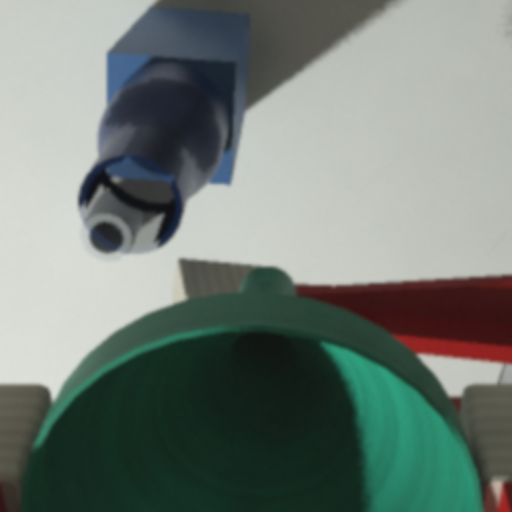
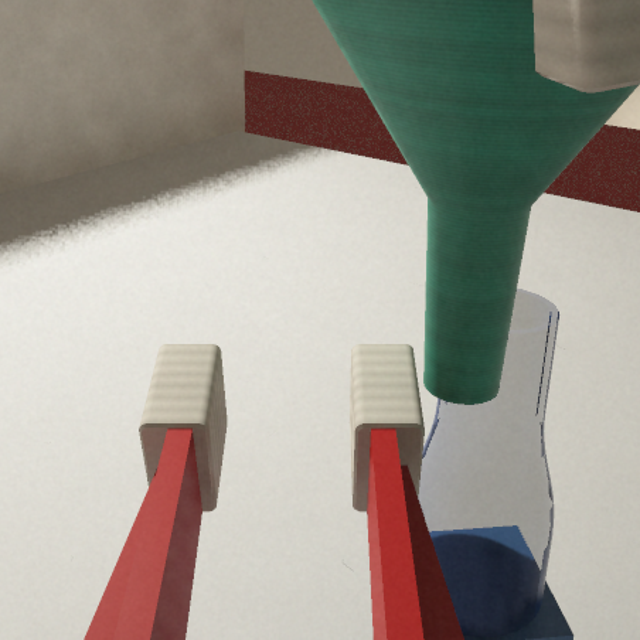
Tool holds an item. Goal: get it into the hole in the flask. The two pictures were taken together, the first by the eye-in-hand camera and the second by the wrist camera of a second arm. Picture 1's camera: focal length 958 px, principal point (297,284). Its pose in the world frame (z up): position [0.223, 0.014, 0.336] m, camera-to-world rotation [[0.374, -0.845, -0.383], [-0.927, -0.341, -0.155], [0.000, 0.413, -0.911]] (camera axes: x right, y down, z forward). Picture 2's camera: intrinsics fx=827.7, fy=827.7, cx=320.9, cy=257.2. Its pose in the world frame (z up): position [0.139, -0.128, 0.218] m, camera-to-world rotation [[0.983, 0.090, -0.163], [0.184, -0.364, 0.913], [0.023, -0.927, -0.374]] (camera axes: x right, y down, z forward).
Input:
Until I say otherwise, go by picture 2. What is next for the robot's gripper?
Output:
Shift the item 5.6 mm to the right and 33.3 mm away from the viewer. Then guide it straight in.
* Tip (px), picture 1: (267,291)
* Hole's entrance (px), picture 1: (130,205)
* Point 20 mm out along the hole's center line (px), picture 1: (113,242)
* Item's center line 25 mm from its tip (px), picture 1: (264,346)
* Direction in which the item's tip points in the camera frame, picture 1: [0.00, -0.41, 0.91]
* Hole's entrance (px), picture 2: (502,307)
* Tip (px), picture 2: (460,384)
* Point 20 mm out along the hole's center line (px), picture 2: (513,209)
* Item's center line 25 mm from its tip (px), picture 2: (475,236)
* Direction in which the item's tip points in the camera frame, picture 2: [-0.02, 0.93, 0.37]
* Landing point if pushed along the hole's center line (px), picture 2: (460,390)
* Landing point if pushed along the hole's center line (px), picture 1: (268,289)
